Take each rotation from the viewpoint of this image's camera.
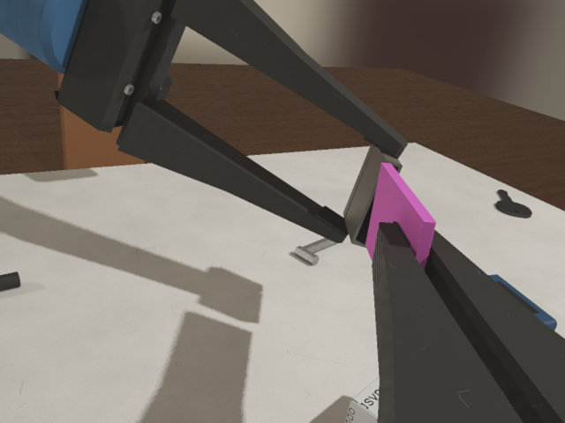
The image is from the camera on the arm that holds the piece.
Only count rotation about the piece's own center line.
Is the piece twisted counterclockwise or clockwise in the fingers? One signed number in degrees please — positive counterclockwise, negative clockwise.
-1
